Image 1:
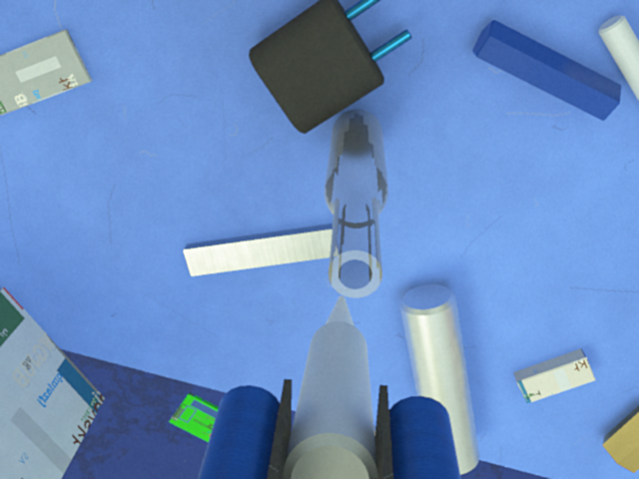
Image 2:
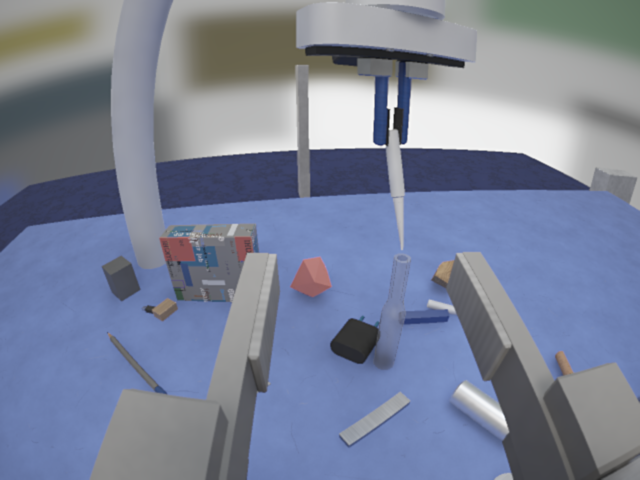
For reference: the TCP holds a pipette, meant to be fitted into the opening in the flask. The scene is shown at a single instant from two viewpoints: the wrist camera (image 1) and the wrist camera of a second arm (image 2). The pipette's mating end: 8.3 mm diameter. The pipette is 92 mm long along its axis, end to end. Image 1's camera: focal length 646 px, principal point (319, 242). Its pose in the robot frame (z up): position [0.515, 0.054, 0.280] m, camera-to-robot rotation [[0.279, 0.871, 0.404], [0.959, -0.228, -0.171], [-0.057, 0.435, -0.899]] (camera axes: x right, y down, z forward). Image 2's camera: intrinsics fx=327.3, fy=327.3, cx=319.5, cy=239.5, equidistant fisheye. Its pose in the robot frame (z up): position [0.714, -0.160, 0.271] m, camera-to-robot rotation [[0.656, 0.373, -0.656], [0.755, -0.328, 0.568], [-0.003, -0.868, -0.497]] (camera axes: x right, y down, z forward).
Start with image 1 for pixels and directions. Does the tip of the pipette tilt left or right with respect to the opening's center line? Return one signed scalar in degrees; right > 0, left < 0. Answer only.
-0.2

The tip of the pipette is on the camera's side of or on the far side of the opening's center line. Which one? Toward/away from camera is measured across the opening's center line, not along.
Far side

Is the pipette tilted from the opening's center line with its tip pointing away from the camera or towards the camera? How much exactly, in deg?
18.2° away

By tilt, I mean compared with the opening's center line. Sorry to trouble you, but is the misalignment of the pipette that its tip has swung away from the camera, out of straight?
Yes
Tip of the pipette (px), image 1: (341, 299)
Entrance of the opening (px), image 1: (355, 274)
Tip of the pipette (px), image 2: (402, 249)
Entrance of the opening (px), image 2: (402, 258)
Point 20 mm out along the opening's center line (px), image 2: (405, 236)
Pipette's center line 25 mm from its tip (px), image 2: (399, 218)
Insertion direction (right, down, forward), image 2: [0.00, 0.87, 0.50]
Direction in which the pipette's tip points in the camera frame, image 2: [0.13, 0.97, 0.22]
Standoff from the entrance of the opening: 9.7 mm
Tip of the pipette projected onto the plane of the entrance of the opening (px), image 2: (400, 260)
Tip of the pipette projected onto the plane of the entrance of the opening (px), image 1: (342, 280)

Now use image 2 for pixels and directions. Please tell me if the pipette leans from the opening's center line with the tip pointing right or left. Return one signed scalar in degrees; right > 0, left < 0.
11.7
